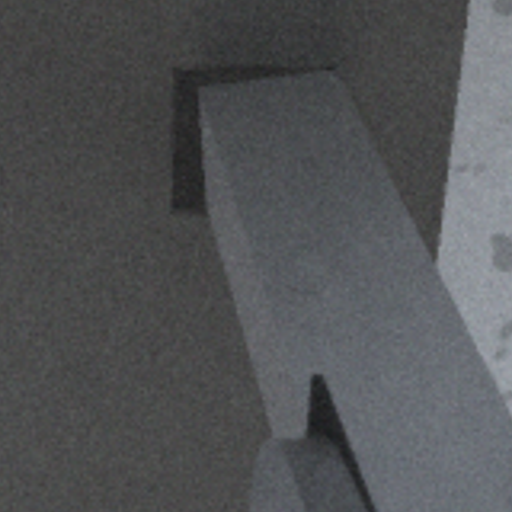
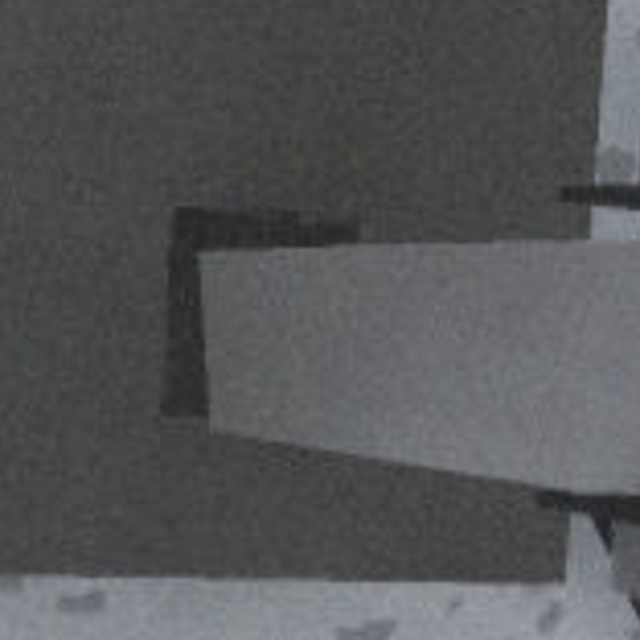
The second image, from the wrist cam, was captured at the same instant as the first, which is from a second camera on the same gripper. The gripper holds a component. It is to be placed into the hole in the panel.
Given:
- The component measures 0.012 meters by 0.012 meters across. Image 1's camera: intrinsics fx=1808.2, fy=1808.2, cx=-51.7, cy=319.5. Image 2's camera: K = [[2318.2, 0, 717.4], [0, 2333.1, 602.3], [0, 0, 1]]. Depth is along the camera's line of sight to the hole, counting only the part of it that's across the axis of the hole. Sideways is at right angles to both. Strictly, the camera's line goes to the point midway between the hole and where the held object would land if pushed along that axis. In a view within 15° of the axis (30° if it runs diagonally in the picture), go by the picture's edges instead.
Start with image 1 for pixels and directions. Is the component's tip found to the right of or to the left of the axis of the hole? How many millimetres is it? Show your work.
Tip at [269, 140], hole at [250, 141]
Gap along the axis ≈ 1.9 mm
Pushed straight in, it lands at [266, 132]
Its miss has a component of 17.8 px to the right
Scale that way ≈ 11.28 px/mm
Offset = 17.8 / 11.28 = 1.6 mm
Final answer: 1.6 mm right

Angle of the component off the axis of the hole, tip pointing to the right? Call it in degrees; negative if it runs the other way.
+1

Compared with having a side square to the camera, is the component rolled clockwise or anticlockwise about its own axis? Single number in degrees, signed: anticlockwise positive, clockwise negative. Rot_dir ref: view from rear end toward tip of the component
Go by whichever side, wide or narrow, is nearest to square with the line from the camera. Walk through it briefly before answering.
Across its tip, its midline runs from [202, 149] to [337, 132]
Square to the camera, that would run from [206, 166] to [334, 115]
So it's rolled about 16° clockwise
Final answer: -16

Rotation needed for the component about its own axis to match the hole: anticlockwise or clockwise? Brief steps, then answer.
Across its tip, its midline runs from [202, 149] to [337, 132]
Matched to the hole, that would run from [202, 142] to [337, 139]
So it's rolled about 7° anticlockwise
Final answer: Clockwise

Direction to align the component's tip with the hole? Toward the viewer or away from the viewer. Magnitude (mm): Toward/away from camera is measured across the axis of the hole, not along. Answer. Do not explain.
0.2 mm away
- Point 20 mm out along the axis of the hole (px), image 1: [290, 237]
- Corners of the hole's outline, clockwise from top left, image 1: [178, 71], [332, 68], [320, 208], [171, 211]
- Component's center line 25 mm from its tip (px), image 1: [321, 272]
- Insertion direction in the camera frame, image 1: [-0.02, -0.47, 0.88]
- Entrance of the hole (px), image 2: [268, 315]
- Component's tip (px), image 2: [288, 336]
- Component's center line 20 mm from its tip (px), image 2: [409, 344]
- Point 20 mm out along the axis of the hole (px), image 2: [391, 324]
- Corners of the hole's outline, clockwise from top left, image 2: [178, 204], [364, 225], [352, 419], [167, 409]
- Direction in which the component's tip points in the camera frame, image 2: [-0.53, -0.12, 0.84]
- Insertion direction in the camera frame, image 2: [-0.55, -0.13, 0.83]
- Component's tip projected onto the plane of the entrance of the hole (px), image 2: [277, 335]

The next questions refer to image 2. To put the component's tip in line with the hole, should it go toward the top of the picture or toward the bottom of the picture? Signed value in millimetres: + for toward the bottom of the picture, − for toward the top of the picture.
-1.4

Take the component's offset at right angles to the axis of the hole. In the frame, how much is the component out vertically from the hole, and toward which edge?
1.4 mm, toward the bottom edge

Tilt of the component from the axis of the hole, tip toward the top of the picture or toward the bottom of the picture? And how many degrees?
1° down
